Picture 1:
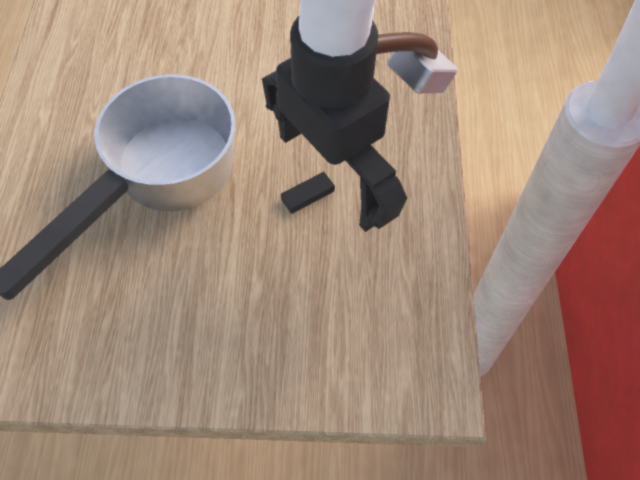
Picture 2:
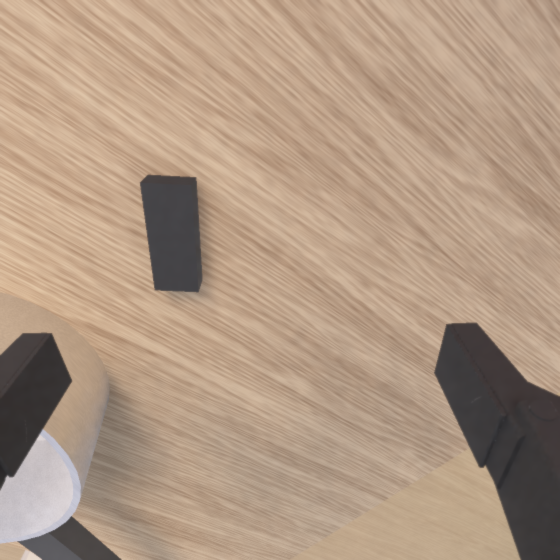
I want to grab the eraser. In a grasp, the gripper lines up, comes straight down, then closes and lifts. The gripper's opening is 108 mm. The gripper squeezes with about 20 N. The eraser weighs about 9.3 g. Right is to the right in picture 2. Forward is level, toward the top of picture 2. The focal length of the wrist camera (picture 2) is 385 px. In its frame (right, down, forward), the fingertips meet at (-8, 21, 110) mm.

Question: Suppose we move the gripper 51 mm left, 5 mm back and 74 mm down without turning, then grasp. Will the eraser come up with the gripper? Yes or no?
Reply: Yes

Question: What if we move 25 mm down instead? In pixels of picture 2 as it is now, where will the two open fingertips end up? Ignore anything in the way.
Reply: (98, 306) and (413, 299)

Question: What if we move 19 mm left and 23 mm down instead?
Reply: (39, 310) and (358, 302)

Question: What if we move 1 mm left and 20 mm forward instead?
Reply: (38, 299) and (454, 288)

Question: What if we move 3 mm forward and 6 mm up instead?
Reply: (48, 366) and (450, 356)

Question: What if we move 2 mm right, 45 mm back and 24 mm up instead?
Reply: (76, 528) and (444, 521)

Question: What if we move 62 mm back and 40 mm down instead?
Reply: (143, 398) and (379, 392)
